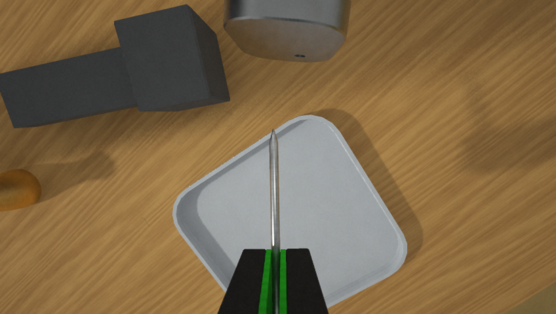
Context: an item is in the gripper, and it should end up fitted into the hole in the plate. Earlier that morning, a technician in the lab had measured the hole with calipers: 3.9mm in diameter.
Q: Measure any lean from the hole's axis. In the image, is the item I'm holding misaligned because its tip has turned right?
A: No

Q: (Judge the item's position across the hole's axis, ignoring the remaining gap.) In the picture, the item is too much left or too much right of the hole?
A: Too much left

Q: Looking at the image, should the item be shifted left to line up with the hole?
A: No

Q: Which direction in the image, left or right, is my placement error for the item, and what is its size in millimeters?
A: Left, 7 mm

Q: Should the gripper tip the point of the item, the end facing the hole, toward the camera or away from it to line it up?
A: Toward the camera

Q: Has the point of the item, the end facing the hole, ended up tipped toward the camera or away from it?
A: Away from it

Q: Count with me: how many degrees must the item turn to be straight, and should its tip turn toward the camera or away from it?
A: 11.7 degrees, toward the camera.
